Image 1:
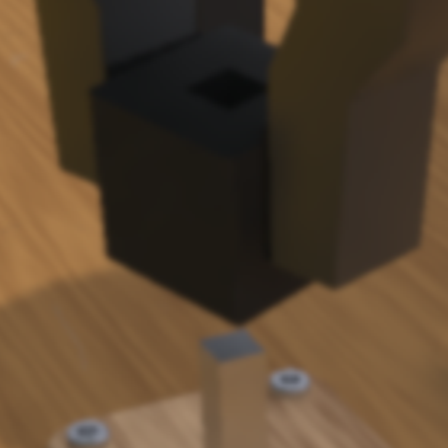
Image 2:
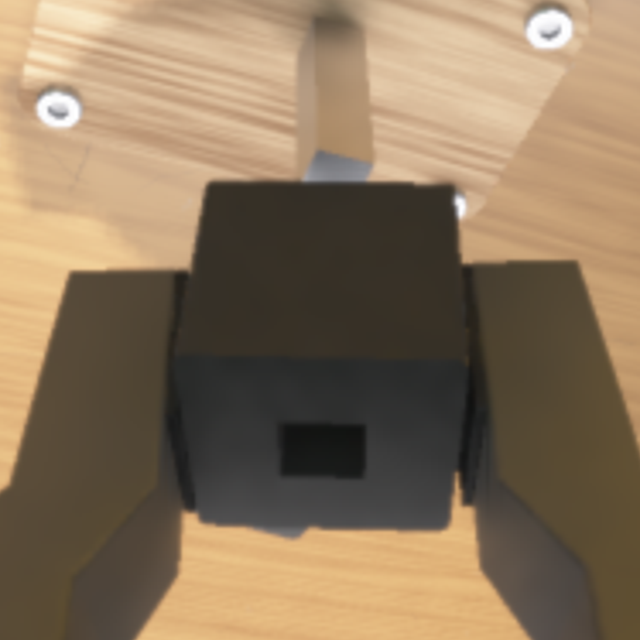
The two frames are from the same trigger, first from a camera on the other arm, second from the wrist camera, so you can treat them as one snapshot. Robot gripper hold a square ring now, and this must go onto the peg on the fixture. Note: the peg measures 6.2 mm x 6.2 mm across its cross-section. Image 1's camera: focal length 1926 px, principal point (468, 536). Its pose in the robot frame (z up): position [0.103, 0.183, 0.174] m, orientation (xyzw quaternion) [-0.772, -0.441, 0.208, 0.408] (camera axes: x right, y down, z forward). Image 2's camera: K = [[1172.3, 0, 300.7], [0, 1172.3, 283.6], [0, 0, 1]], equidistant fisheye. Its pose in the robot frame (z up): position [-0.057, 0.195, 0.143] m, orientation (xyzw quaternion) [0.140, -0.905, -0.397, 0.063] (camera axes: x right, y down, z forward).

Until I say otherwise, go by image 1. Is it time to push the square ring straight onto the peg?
No. Swing the square ring's back end 5.2° away from the camera, pivoting on its leading end. Turn it 20.7° clockwise, as seen from its back end. Move the square ring 1 mm left. Then push it straight on.
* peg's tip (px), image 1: (232, 346)
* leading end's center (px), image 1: (237, 254)
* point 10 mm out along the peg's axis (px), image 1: (229, 273)
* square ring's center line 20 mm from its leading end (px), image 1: (229, 101)
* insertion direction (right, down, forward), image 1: [-0.04, 0.81, 0.58]
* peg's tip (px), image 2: (335, 178)
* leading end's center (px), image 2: (331, 272)
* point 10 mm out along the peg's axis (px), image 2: (338, 248)
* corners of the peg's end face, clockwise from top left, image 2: (317, 149), (375, 164), (353, 206), (296, 192)
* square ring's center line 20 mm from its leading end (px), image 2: (322, 435)
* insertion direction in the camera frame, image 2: [0.00, -0.74, 0.68]
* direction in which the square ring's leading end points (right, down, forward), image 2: [0.05, -0.68, 0.73]
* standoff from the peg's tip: 12 mm
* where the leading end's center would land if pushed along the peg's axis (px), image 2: (328, 183)
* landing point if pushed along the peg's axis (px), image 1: (240, 345)
